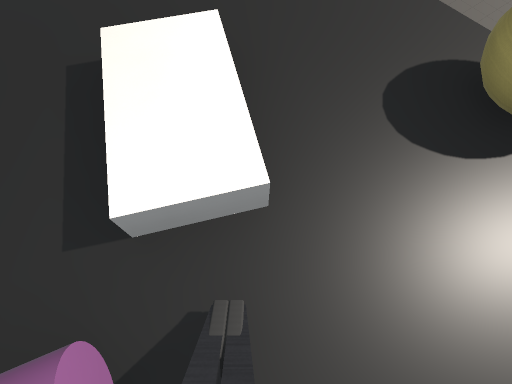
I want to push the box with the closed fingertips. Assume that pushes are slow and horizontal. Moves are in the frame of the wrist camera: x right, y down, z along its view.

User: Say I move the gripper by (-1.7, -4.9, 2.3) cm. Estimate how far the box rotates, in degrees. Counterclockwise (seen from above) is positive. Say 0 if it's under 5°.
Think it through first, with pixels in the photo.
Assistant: The push goes from (229, 309) to (196, 180).
In the photo, it goes mostly up.
The center of mass is at (179, 111). Projected to the push's height, it's at (181, 118).
The push's line passes through the center of mass.
Pushing up, through the center of mass, slides it with almost no turn.
Answer: 0
